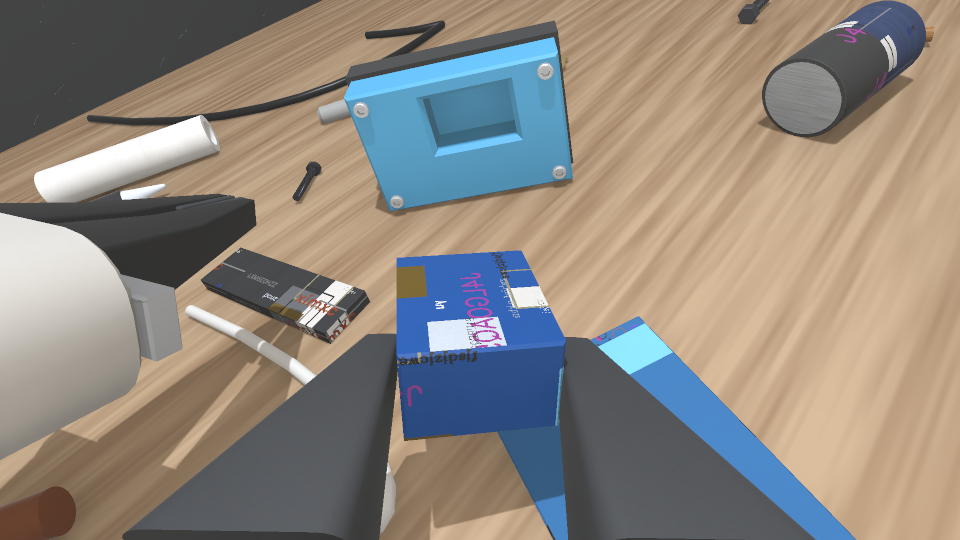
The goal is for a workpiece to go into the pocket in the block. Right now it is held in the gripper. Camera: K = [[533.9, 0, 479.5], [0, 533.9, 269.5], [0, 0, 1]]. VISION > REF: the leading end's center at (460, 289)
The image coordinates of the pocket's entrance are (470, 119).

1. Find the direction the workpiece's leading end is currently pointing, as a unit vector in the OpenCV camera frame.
[-0.14, -0.45, 0.88]
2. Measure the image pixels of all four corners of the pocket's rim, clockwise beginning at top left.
(422, 101), (507, 83), (517, 136), (437, 152)
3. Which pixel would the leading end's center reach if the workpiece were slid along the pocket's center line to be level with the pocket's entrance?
(468, 128)
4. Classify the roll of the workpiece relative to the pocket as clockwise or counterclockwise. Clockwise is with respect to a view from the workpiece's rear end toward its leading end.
clockwise
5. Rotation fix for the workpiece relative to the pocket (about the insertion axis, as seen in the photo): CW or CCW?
CCW
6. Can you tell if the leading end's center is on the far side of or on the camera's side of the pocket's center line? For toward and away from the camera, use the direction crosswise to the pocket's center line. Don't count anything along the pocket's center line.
far side
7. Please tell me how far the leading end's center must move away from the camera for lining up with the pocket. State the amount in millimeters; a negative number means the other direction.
-4.2
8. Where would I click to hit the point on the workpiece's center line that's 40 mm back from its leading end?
(480, 380)
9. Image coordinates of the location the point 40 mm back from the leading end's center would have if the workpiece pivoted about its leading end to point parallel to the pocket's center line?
(454, 416)
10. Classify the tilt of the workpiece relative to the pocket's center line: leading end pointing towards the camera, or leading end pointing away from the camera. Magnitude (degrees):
away, 15.7°
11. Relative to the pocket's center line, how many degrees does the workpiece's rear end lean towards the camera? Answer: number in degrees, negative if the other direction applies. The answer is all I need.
+15.7
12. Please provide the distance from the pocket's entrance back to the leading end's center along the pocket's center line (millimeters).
93.0 mm
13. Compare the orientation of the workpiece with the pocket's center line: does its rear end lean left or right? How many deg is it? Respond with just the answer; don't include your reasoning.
right, 7.3°
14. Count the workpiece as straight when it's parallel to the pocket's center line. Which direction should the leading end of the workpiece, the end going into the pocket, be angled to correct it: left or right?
right
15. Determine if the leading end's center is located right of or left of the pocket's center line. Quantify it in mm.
left, 1.0 mm
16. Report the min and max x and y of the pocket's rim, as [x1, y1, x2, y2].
[422, 83, 517, 152]
